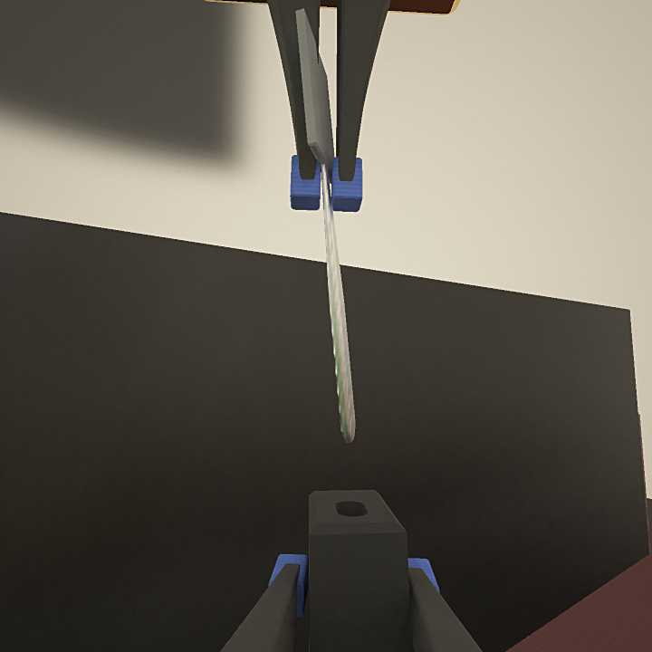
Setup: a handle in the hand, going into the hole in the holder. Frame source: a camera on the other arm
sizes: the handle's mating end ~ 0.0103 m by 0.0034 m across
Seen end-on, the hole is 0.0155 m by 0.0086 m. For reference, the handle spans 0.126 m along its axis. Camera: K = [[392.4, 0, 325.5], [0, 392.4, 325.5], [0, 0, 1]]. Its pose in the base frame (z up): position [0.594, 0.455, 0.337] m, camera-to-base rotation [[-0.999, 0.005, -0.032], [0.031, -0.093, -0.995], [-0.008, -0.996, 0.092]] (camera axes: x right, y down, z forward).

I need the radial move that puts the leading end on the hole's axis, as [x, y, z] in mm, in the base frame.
[0.3, 4.1, 0.3]
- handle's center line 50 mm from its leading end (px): (334,279)

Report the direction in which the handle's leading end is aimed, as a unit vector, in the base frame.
[-0.08, -0.05, -1.00]

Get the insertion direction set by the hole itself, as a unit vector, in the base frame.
[0.00, 0.08, -1.00]
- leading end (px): (349,440)

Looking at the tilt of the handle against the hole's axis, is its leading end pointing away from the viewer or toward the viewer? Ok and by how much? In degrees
away, 8°
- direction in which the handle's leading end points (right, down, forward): [0.09, 0.99, -0.04]
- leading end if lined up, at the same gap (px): (349,441)

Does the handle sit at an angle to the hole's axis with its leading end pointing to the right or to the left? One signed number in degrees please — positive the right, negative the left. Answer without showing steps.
4

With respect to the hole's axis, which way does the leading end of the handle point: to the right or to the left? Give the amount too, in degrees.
right, 4°

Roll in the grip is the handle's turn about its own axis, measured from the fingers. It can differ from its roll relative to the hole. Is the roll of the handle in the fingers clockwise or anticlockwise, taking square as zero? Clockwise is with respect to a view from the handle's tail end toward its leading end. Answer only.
clockwise
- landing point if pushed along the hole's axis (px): (350,504)

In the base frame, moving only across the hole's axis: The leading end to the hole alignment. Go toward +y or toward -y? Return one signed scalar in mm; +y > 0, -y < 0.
4.1

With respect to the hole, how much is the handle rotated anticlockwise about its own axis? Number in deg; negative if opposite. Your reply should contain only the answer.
-16

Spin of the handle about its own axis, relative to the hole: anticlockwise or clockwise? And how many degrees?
clockwise, 16°
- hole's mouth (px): (351,508)

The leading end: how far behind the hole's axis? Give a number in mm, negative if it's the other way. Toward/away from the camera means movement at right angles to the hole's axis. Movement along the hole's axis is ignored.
4.1
